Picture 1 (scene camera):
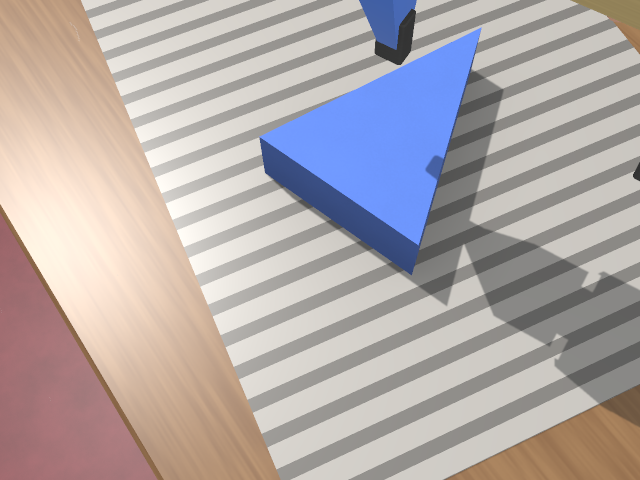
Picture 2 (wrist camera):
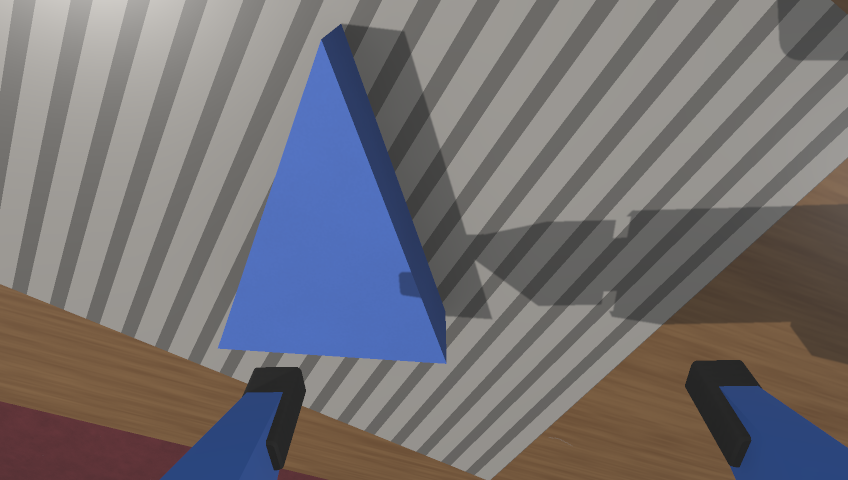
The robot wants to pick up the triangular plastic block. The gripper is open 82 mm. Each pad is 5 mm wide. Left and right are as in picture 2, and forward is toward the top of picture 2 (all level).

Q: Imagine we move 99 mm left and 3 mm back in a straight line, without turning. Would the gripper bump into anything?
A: No.
